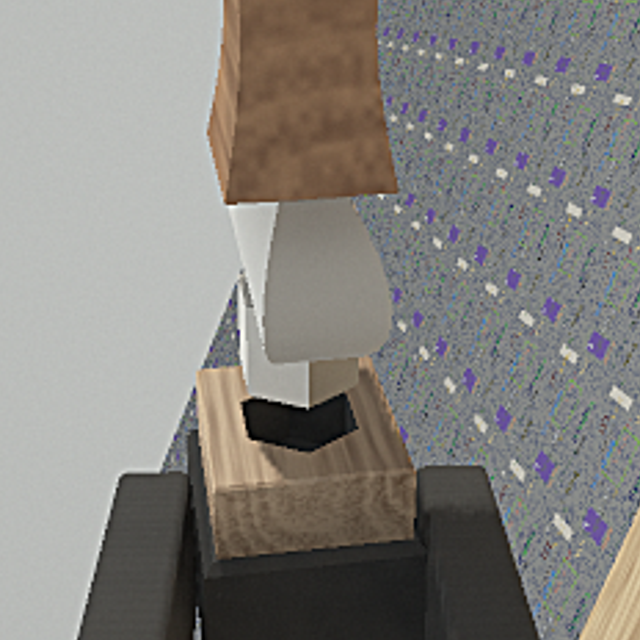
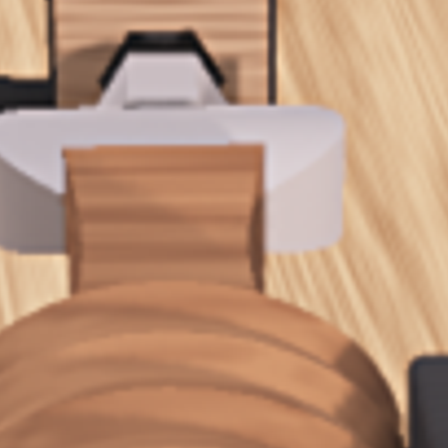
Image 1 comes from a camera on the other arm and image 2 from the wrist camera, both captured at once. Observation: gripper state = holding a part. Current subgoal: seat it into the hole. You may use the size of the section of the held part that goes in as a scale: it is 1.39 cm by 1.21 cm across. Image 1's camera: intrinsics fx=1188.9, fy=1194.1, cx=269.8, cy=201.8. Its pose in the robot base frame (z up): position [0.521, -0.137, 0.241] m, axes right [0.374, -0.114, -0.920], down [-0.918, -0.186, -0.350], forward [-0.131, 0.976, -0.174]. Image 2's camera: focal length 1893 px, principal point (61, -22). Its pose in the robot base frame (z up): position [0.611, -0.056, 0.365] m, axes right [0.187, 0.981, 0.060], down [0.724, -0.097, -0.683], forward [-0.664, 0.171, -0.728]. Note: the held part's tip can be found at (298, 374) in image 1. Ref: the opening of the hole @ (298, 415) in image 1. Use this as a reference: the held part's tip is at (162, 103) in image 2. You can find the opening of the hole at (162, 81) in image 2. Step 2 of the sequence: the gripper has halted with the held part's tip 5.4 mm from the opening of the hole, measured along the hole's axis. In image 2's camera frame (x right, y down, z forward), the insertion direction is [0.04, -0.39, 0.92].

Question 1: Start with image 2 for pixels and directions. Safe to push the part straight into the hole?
Yes. It's lined up and straight, so push it straight in.
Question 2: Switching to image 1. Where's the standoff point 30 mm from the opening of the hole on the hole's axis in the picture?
(297, 167)
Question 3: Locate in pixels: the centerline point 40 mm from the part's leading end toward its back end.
(296, 19)
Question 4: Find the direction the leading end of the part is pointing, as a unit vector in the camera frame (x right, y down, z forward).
[0.01, 0.91, 0.41]
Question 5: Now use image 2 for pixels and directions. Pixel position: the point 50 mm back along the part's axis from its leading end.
(168, 374)
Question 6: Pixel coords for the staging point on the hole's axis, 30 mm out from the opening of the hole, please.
(165, 219)
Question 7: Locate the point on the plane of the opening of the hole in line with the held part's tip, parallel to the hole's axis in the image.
(162, 80)
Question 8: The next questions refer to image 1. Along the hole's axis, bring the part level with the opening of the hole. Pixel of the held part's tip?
(298, 415)
